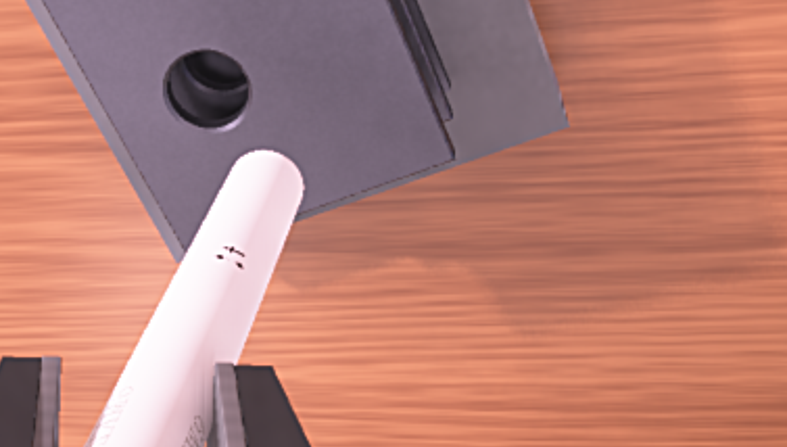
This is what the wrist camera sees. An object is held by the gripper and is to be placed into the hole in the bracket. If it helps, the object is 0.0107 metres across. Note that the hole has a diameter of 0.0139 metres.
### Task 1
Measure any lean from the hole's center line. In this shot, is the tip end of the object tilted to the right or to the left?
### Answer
It's tilted to the right.

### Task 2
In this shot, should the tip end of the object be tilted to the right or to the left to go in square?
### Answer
It should be tilted to the left.

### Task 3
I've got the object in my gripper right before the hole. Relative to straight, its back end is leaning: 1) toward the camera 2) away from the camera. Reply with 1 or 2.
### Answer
1

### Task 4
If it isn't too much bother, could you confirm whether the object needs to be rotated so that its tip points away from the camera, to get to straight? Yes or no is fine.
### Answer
No

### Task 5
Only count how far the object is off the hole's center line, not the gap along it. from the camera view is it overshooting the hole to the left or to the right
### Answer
to the right

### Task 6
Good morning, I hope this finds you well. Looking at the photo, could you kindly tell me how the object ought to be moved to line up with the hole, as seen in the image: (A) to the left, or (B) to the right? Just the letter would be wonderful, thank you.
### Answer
A
